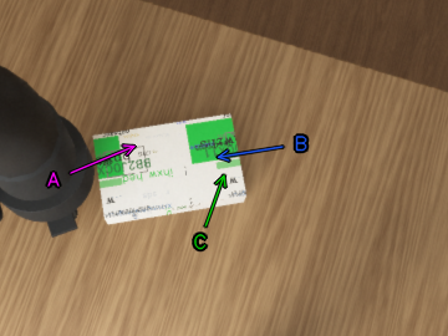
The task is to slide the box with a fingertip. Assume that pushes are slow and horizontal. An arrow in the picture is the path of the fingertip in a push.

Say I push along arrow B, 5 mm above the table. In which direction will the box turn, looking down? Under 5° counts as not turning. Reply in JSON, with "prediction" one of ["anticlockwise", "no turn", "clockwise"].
{"prediction": "no turn"}
